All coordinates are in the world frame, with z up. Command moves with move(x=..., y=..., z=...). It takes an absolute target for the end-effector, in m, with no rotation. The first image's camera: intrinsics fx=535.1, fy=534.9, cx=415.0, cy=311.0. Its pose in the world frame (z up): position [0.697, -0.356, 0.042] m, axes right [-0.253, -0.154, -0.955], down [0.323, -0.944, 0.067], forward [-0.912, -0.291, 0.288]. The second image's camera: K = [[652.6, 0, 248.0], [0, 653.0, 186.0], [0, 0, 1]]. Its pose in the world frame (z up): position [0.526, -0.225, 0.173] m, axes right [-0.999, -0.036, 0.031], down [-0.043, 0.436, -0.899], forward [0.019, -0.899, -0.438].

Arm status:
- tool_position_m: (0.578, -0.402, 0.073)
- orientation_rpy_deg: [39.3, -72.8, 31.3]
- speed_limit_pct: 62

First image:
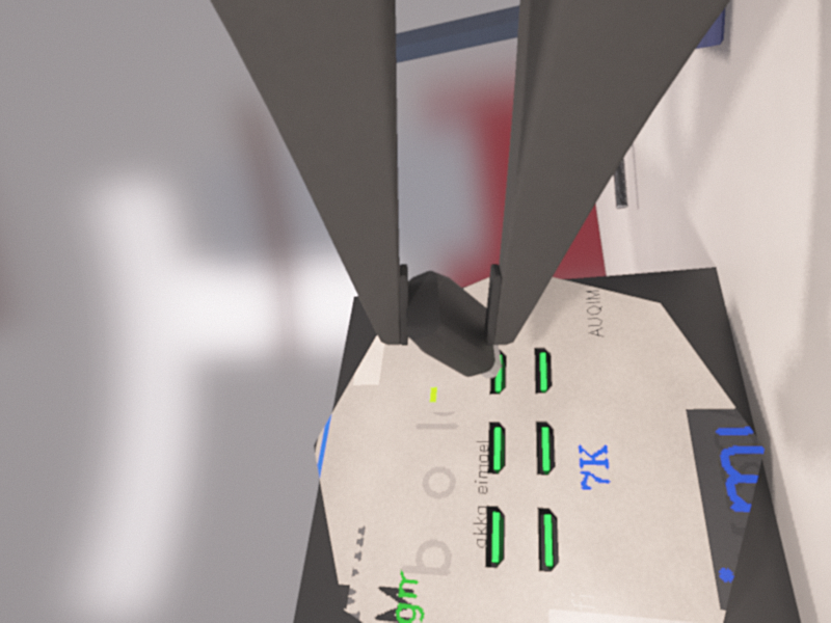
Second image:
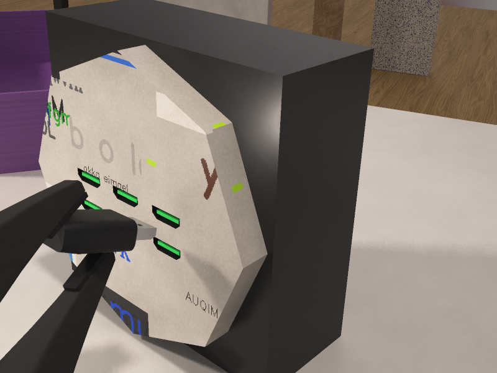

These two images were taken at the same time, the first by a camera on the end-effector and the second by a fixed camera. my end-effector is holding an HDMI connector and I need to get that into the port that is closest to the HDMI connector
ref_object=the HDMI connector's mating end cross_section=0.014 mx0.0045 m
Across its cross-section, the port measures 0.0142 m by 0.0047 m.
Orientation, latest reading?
[39.3, -72.8, 31.3]

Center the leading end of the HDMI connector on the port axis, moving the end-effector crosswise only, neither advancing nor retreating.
move(x=0.579, y=-0.402, z=0.073)

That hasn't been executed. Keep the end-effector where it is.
move(x=0.578, y=-0.402, z=0.073)
